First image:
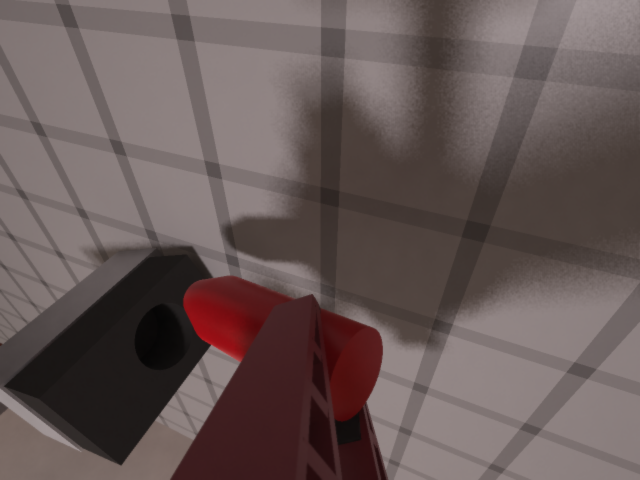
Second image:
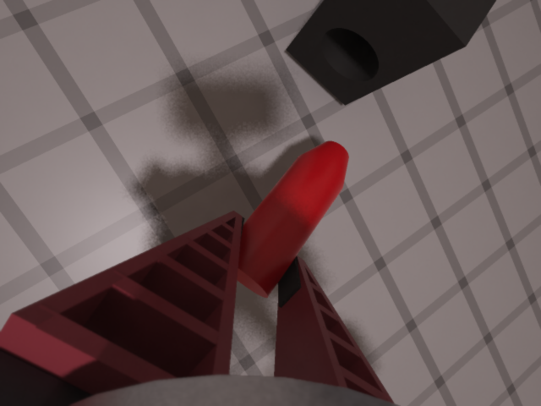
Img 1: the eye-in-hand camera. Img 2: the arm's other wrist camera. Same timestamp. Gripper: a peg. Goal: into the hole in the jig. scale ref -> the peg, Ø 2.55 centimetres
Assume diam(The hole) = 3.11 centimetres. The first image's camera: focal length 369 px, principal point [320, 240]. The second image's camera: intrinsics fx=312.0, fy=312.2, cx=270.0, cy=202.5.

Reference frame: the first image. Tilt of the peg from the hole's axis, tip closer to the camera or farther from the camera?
Farther
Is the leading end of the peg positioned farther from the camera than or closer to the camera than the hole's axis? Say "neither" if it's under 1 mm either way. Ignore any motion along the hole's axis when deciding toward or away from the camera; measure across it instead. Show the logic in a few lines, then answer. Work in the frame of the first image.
The first image: tip at [200, 298], hole at [165, 335]
The second image: tip at [335, 152], hole at [348, 56]
Let g be the gap along the axis, d the offset away from the first image's camera, and s the offset downward in the first image
s ≈ -16.8 mm
In the first image it looks 9.6 mm out along the axis: 0.59 g + 0.81 d + 0.06 s = 9.6
In the second image it looks 21.9 mm across the axis (right is positive): -0.88 d - 0.48 s = 21.9
Solving: g = 39.6 mm, d = -15.7 mm
So: Closer
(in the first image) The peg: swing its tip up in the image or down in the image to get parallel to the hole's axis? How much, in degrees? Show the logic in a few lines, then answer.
Tip at [200, 298]
50 mm back along its center line: [291, 341]
If it were straight, that would be at [305, 300]
The difference has a component of 42.2 px down in the image
At about 3.24 px/mm, that's 42.2 / 3.24 = 13.0 mm
Its tail end leans asin(13.0 / 50) = 15° that way, so its tip points up in the image
So: 15 deg down
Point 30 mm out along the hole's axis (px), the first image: [209, 340]
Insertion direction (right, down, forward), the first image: [-0.85, 0.07, 0.53]
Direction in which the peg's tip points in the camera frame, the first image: [-0.76, -0.17, 0.62]
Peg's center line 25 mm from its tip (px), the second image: [308, 188]
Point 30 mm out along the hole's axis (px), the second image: [314, 104]
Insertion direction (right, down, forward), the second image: [0.57, -0.81, 0.13]
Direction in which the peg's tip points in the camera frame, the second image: [0.57, -0.72, 0.39]
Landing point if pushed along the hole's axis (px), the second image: [378, 90]
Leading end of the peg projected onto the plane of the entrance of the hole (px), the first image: [141, 296]
